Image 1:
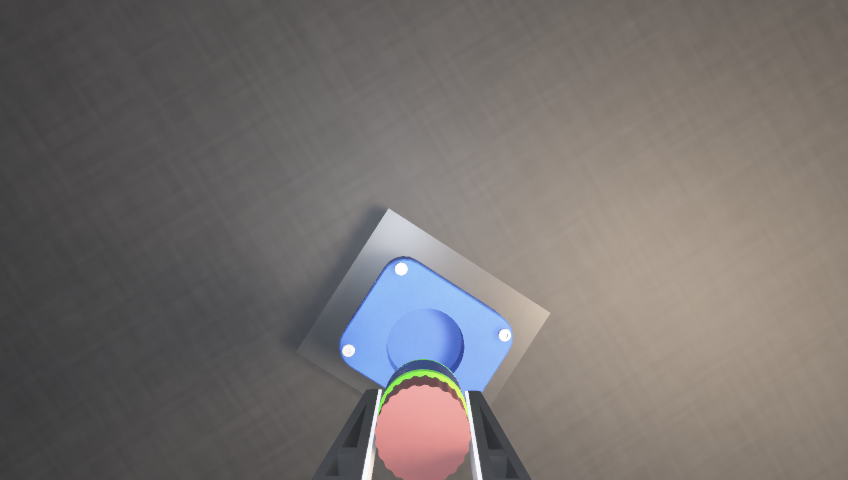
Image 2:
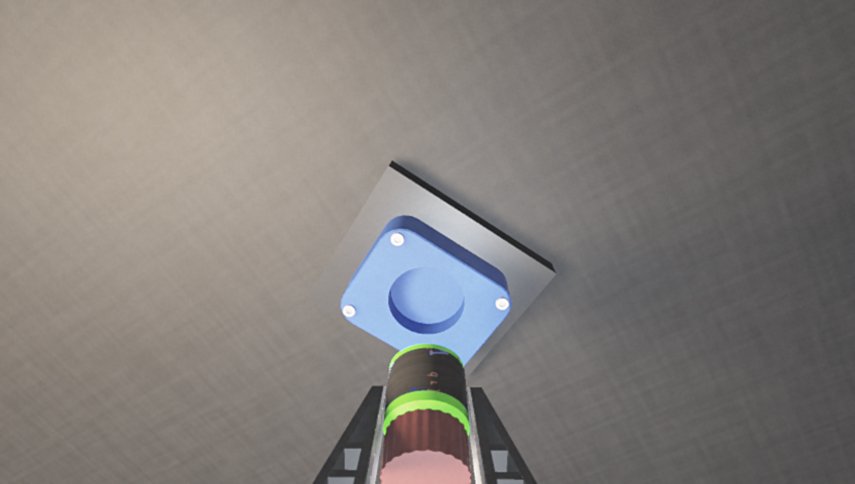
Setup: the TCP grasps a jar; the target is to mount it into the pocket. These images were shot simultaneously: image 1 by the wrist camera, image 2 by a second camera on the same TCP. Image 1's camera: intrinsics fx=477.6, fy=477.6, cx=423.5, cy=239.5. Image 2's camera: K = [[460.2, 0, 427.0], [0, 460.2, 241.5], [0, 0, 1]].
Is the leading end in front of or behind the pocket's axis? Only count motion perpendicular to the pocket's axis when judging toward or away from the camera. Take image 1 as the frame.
Behind
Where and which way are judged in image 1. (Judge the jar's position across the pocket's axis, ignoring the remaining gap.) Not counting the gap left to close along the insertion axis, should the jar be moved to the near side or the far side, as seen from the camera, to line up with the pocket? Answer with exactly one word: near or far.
near
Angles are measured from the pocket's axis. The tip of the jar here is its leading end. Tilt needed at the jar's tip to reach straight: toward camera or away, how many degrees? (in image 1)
Toward, 8°
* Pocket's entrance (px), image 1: (425, 347)
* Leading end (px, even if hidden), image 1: (423, 396)
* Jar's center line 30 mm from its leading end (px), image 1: (422, 425)
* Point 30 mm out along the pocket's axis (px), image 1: (430, 370)
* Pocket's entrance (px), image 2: (426, 301)
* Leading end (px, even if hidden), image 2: (427, 366)
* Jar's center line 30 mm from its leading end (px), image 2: (425, 453)
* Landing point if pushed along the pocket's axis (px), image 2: (434, 295)
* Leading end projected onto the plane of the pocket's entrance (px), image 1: (417, 354)
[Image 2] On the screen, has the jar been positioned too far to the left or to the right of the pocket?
It has been positioned too far to the right.
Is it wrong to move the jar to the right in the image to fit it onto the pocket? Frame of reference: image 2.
Yes
